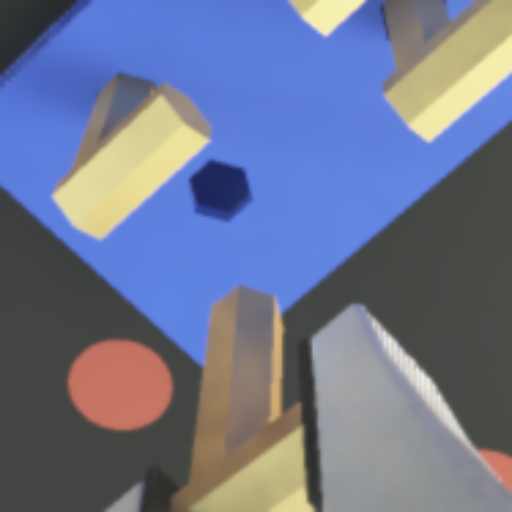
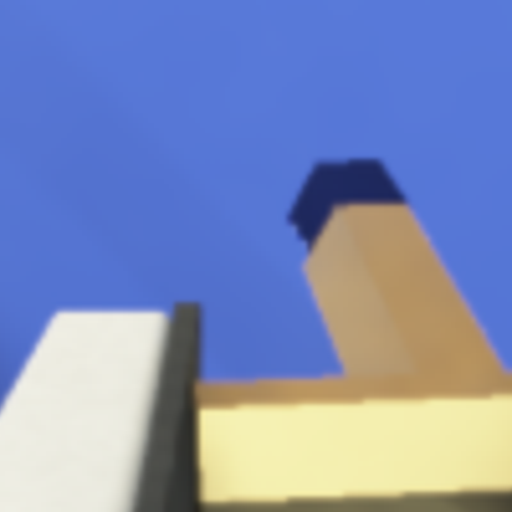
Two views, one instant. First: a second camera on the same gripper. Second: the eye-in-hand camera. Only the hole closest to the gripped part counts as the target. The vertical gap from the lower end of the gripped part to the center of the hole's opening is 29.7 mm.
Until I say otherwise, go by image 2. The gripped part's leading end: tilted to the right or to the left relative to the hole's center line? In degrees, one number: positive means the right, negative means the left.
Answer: -1
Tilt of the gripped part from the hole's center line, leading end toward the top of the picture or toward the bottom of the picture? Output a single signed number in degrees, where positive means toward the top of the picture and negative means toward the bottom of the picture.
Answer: 0
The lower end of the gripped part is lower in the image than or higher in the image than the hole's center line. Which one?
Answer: Higher
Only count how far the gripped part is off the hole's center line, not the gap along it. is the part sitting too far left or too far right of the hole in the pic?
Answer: too far left
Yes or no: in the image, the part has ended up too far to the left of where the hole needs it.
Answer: Yes
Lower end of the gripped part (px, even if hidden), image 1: (247, 315)
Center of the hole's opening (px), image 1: (219, 191)
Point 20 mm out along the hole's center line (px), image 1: (211, 259)
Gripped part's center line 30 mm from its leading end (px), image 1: (235, 473)
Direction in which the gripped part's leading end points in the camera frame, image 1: [0.03, -0.42, 0.91]
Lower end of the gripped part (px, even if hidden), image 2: (371, 262)
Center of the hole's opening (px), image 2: (349, 214)
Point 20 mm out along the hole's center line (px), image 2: (384, 290)
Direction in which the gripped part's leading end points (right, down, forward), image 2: [-0.13, -0.16, 0.98]
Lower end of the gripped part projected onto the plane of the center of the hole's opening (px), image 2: (321, 152)
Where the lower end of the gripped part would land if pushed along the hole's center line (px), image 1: (254, 206)
